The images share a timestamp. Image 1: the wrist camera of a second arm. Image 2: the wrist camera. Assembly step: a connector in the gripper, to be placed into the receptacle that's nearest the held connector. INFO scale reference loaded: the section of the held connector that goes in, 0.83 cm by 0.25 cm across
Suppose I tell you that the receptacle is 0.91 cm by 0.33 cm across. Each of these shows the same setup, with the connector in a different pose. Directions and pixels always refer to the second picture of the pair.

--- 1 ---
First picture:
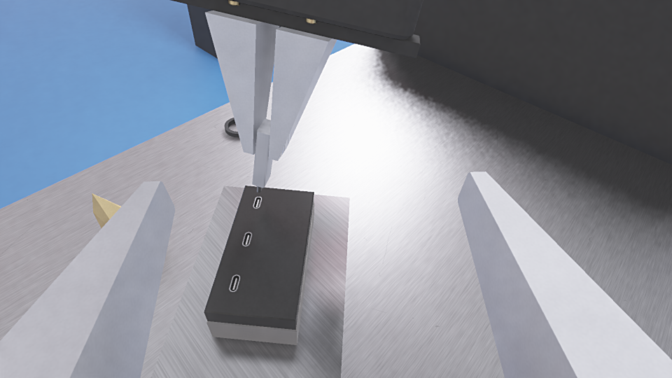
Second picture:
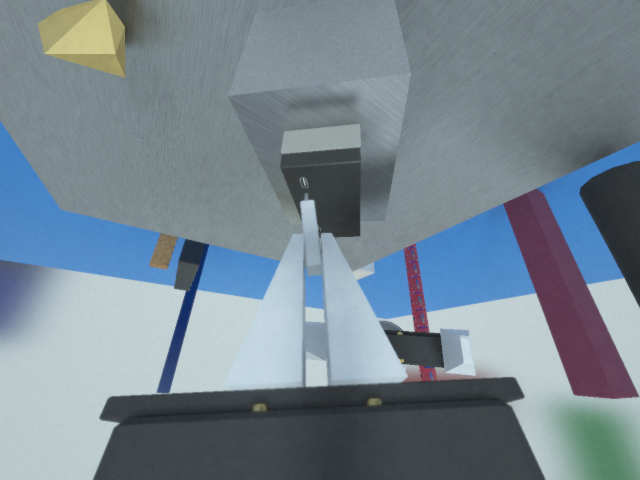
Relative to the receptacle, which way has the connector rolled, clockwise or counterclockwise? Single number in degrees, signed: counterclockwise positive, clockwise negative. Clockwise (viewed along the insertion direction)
-8
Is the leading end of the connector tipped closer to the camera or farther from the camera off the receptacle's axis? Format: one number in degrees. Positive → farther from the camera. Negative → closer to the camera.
4
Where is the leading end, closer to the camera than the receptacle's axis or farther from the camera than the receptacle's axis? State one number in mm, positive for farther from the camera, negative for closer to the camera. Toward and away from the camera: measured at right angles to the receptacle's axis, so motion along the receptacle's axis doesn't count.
-1.8
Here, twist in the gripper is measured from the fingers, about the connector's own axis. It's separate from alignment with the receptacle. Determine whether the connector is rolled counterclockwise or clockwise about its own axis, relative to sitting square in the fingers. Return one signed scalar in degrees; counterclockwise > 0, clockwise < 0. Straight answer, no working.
1
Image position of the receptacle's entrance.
(304, 182)

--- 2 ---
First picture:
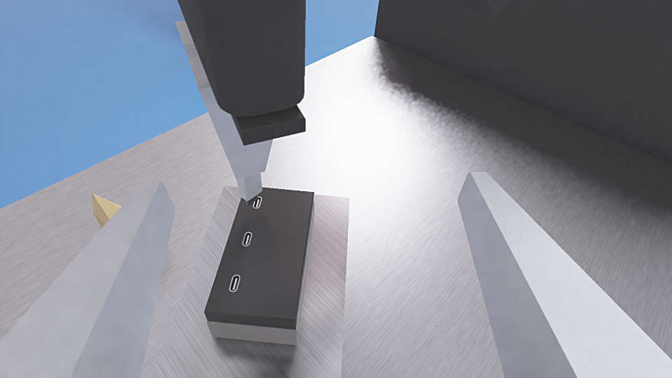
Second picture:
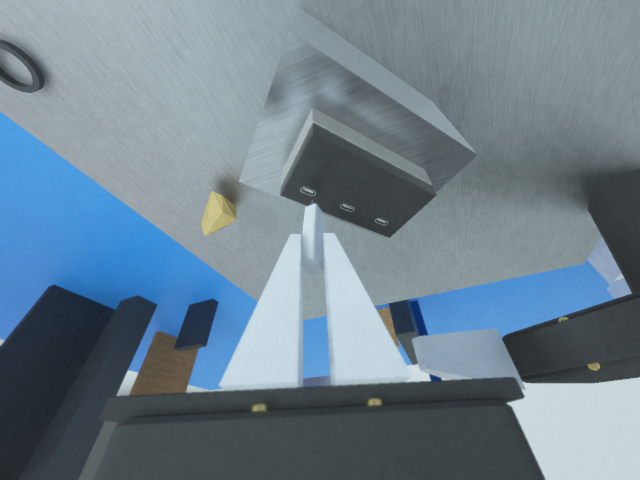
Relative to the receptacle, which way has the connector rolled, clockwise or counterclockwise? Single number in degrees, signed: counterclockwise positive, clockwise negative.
-35
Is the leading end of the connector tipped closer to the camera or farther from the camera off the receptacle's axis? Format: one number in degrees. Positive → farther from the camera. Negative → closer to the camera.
1
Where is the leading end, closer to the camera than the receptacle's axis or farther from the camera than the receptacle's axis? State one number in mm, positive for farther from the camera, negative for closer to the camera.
3.9
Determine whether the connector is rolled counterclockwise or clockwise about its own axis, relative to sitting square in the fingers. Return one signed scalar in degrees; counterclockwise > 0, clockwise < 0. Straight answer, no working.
27
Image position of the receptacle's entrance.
(308, 191)

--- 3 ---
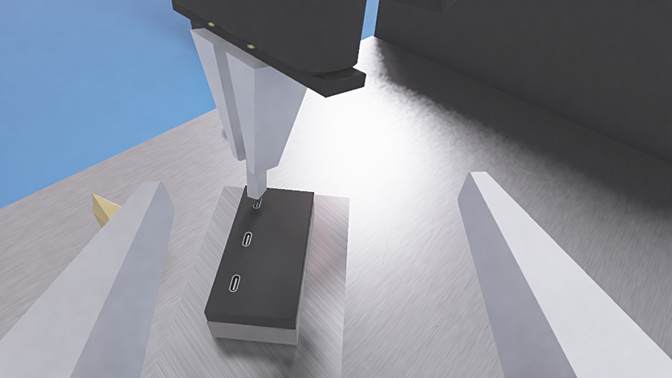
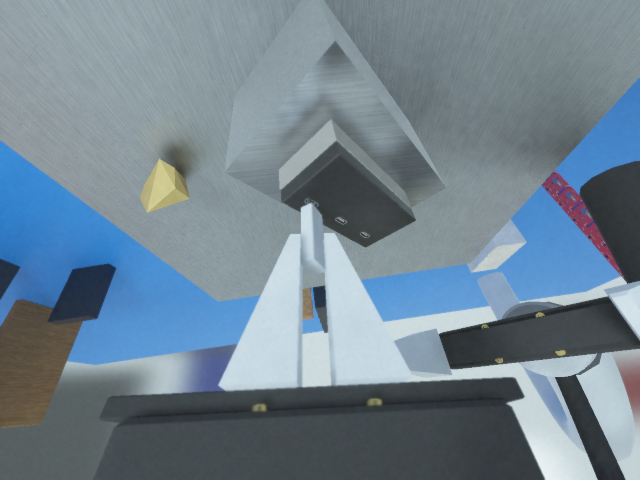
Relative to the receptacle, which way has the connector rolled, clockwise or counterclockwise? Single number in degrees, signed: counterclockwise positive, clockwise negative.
-15
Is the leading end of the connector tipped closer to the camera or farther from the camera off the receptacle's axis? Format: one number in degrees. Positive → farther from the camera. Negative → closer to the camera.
8
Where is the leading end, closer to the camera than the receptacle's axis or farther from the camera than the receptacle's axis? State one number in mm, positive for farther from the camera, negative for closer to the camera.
-0.1
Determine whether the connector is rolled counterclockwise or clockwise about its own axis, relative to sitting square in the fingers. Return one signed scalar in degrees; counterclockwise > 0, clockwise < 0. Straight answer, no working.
30
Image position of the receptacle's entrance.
(311, 203)

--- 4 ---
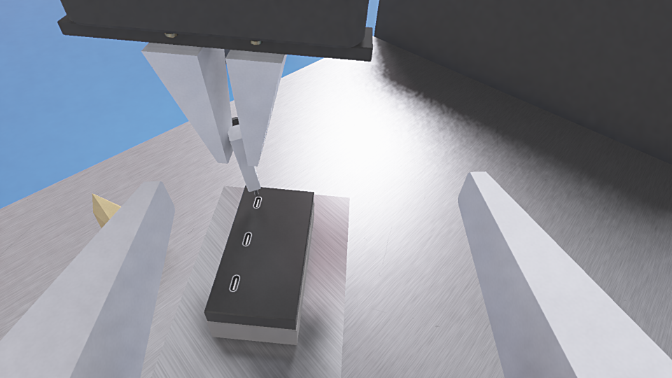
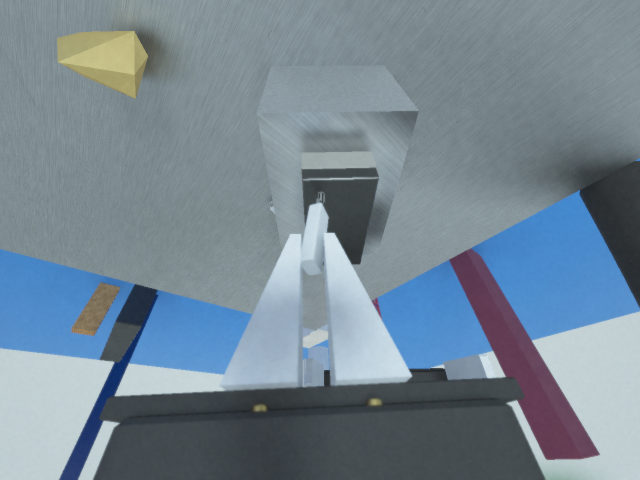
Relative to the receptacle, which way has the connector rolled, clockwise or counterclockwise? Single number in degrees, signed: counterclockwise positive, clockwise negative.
22
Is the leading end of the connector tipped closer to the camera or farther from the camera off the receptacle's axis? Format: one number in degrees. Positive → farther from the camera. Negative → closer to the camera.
-1
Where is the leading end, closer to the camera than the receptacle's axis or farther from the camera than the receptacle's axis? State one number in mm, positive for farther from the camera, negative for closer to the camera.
-2.2
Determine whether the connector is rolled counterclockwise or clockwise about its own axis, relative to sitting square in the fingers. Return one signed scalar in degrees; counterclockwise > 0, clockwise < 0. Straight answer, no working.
22
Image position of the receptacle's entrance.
(321, 198)
